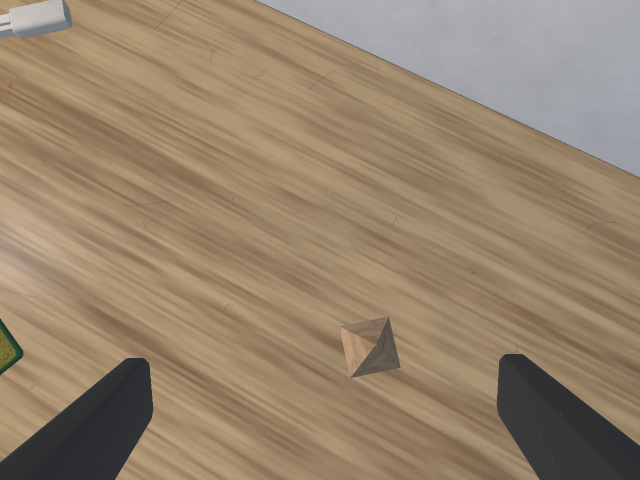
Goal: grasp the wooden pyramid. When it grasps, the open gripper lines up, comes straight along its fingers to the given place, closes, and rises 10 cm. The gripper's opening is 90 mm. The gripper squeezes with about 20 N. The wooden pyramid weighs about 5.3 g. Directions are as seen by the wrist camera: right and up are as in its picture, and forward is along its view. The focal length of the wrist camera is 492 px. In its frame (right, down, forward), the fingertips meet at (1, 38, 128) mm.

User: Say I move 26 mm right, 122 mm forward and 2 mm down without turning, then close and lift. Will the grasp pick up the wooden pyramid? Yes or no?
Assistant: No

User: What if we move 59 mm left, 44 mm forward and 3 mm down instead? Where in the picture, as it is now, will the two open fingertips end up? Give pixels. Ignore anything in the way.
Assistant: (26, 357) and (284, 354)
